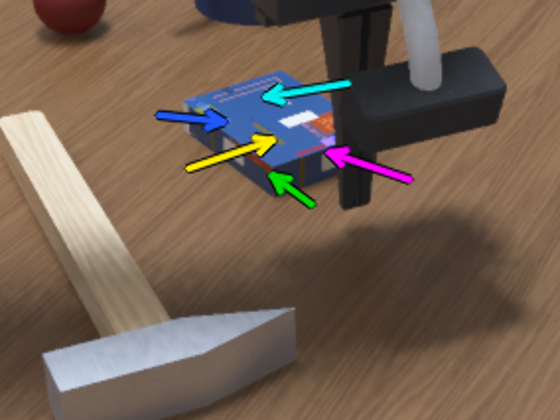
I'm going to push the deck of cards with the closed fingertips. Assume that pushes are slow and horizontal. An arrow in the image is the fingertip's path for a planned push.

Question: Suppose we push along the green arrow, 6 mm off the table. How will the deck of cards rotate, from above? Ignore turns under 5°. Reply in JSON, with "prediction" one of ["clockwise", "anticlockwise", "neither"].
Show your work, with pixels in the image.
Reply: The push goes from (311, 204) to (272, 175).
In the image, it goes mostly left.
The center of mass is at (277, 130). Projected to the push's height, it's at (277, 136).
The push's line passes below the center of mass.
Pushing left, below the center of mass, turns it clockwise.
Answer: {"prediction": "clockwise"}
